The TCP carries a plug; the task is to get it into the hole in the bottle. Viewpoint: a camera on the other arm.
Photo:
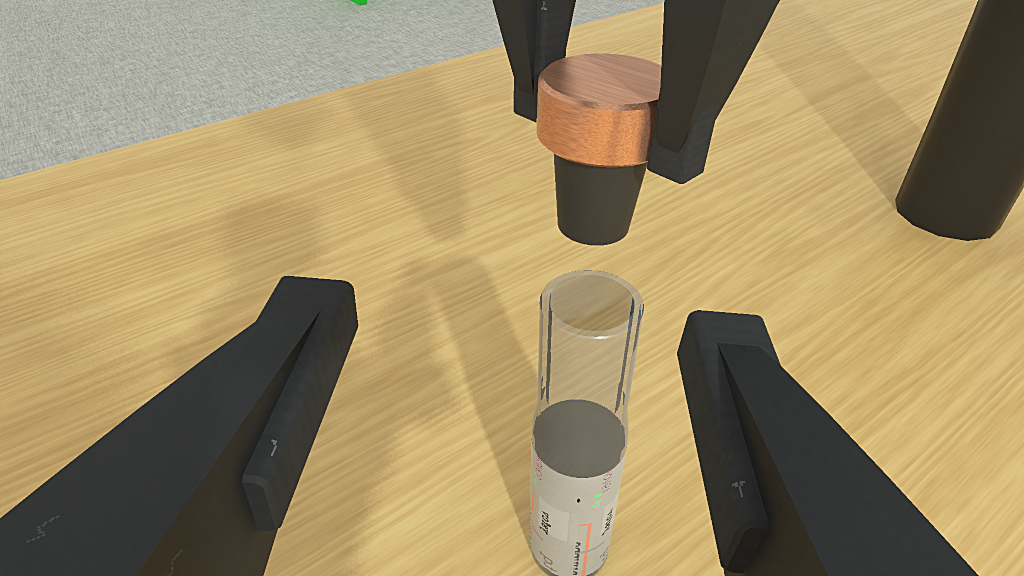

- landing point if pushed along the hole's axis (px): [588, 279]
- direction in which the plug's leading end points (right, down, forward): [-0.01, 0.77, 0.63]
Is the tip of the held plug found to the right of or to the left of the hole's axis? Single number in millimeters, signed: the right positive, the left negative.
-1
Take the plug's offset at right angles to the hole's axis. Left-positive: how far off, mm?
1 mm
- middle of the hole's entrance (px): [591, 301]
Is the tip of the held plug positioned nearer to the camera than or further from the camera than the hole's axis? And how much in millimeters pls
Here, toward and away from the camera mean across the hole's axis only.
further, 9 mm
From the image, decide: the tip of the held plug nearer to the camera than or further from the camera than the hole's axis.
further
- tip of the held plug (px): [593, 224]
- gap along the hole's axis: 19 mm
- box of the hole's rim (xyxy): [549, 274, 634, 330]
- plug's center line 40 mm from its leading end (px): [609, 77]
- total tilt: 1°
